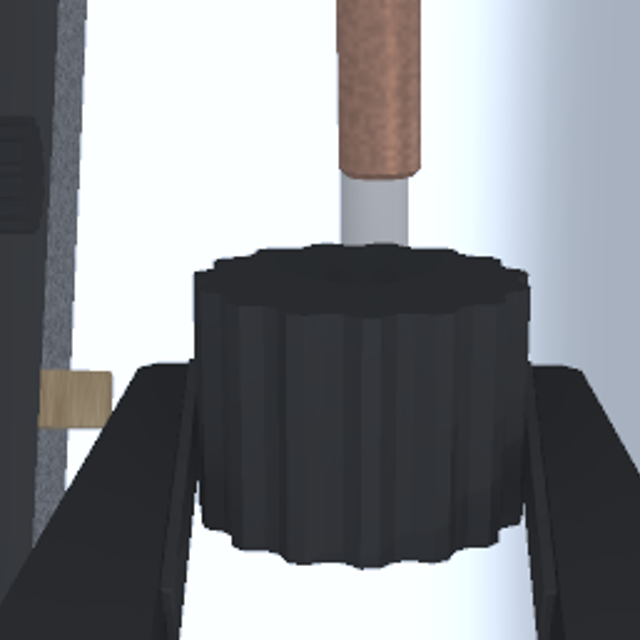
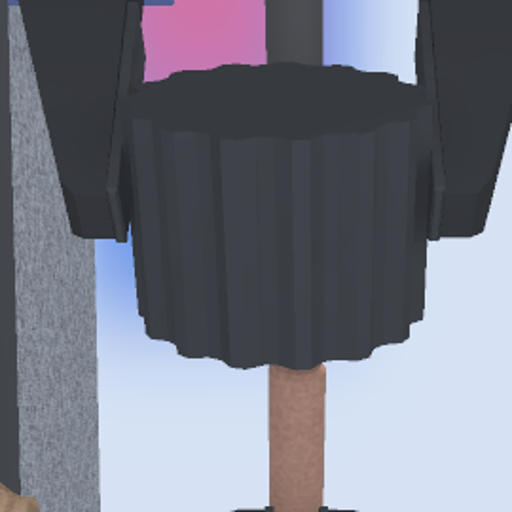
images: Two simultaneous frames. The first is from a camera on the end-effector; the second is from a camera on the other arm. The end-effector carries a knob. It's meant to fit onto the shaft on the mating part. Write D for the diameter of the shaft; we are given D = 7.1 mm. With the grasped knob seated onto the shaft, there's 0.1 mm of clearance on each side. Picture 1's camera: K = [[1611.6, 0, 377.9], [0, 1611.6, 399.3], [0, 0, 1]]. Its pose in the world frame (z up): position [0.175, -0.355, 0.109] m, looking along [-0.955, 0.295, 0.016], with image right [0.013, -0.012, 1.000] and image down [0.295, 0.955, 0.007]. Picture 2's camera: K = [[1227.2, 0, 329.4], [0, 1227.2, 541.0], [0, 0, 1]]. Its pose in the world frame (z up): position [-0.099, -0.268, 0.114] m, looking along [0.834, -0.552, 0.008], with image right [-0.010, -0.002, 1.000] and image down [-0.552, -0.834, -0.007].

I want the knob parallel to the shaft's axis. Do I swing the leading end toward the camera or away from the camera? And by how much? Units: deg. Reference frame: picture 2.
0 degrees

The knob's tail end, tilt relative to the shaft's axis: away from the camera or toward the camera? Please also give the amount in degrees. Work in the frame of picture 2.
0 degrees

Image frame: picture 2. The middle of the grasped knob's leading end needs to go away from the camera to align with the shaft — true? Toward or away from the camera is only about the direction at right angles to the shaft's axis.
yes

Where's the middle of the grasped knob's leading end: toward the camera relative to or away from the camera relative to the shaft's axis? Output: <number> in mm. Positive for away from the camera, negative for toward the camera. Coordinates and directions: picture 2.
-8.9

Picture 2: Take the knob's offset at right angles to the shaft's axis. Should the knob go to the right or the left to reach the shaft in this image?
The right

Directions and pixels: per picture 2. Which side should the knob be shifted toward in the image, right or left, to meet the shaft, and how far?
Right, 1.8 mm

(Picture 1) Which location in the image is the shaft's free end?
x=380, y=175

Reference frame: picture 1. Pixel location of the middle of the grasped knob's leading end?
x=362, y=276

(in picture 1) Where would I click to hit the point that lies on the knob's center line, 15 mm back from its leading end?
x=361, y=429

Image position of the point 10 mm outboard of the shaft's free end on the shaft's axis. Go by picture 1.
x=381, y=288

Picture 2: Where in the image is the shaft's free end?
x=297, y=364

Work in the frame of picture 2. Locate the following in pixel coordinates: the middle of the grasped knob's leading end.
x=281, y=309

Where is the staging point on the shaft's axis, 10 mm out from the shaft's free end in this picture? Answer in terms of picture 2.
x=297, y=286

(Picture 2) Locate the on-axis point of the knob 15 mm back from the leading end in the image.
x=278, y=174

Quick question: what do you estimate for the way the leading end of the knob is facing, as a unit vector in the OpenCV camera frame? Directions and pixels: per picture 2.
[0.00, 0.83, 0.55]

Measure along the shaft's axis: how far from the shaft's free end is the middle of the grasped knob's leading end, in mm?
10.9 mm

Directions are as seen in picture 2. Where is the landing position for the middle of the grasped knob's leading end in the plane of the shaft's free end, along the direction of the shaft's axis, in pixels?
x=281, y=397

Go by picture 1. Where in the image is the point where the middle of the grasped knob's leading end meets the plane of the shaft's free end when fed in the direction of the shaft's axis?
x=360, y=159
